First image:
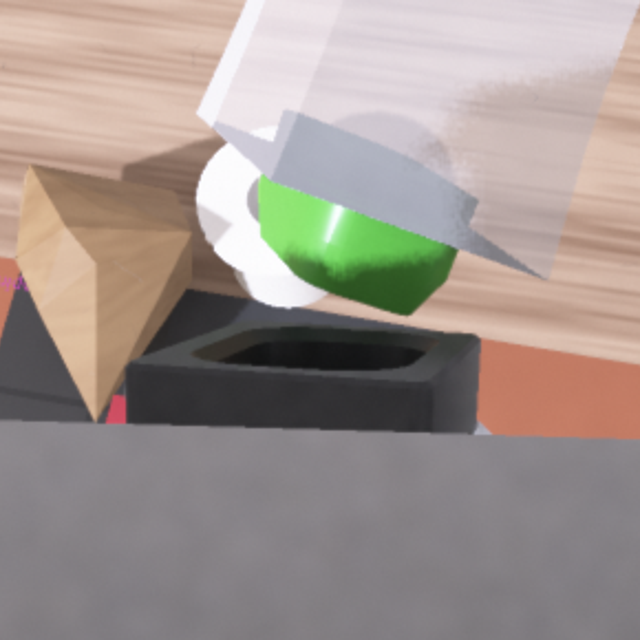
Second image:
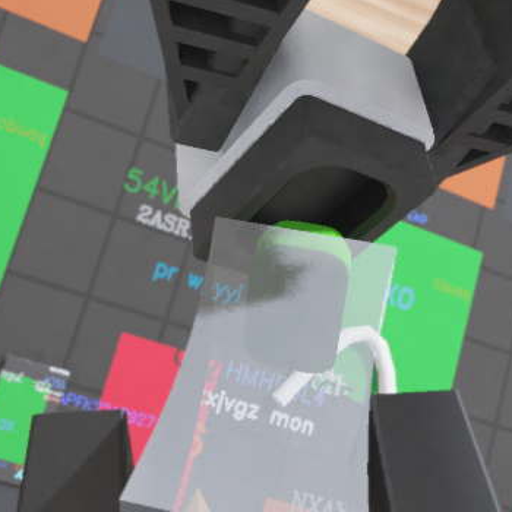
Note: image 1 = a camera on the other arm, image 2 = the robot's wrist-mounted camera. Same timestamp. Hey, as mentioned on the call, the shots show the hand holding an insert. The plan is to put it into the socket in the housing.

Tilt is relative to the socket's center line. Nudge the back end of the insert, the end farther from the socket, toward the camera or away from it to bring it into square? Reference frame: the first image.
Away from it
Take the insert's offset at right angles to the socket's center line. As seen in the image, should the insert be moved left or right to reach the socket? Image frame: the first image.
Left
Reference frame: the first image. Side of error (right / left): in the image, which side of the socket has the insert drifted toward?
Right
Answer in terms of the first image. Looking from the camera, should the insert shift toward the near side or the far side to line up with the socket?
Near side
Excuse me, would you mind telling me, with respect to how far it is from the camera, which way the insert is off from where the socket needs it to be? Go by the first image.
Too far from the camera
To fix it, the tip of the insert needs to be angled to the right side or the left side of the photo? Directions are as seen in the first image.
It needs to be angled to the right side.
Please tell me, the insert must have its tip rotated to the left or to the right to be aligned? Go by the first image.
To the right.
